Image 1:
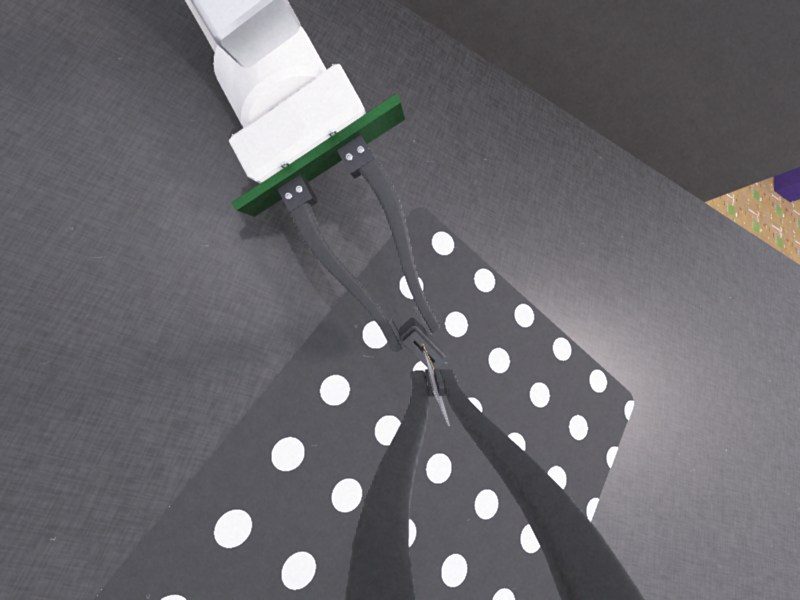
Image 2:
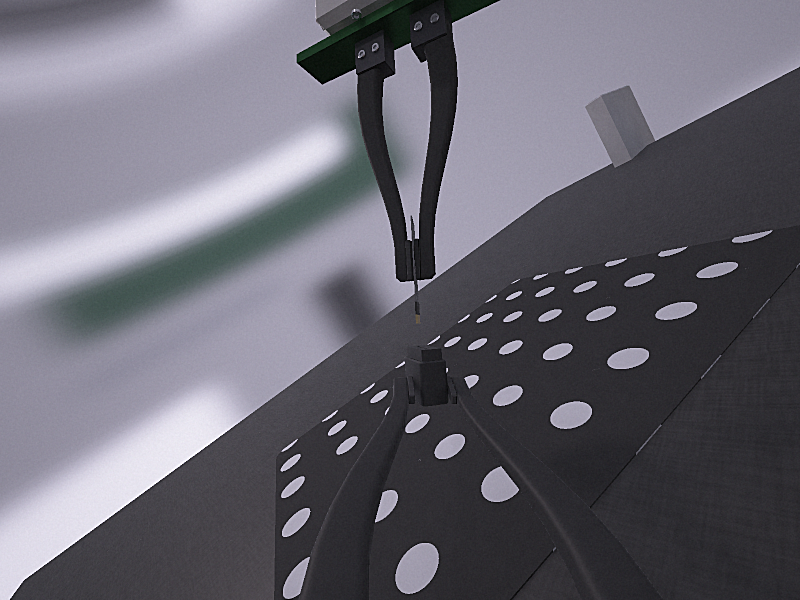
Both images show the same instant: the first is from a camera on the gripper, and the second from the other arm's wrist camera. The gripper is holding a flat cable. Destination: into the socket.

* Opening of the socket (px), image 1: (423, 352)
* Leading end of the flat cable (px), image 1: (427, 356)
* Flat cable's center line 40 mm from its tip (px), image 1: (438, 395)
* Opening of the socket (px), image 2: (423, 347)
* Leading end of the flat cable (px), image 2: (418, 323)
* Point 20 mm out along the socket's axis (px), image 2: (420, 305)
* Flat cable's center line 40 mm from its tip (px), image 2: (413, 240)
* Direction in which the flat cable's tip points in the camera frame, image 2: [0.05, 1.00, -0.08]
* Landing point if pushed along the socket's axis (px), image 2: (419, 347)
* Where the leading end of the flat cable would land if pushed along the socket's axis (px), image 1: (425, 348)
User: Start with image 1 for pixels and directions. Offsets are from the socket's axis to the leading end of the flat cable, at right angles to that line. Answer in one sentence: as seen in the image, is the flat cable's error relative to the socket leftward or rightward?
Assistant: Its error is rightward.
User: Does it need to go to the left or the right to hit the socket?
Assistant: left
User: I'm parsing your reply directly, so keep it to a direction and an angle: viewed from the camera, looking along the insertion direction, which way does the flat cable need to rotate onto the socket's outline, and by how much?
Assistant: counterclockwise 20.5°
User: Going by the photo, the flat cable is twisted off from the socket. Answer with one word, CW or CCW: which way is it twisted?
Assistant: CW
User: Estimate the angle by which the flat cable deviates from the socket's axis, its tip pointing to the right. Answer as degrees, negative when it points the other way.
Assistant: 0.3
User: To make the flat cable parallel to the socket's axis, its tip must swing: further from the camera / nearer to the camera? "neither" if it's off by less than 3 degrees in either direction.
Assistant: neither
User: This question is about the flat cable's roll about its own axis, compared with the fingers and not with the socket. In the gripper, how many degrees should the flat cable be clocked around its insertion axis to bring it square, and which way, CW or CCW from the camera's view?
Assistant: 21.1° CW
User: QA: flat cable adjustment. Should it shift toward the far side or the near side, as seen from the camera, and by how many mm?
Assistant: Far side, 1.6 mm
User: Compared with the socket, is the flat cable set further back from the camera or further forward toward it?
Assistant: Further forward
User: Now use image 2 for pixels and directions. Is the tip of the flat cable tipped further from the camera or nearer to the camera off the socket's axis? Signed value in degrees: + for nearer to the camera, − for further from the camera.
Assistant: 0.9
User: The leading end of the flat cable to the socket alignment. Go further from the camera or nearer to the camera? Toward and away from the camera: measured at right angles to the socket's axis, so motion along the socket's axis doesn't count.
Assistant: Further
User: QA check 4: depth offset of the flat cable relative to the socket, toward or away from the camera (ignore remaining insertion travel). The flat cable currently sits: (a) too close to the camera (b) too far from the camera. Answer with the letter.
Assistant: a
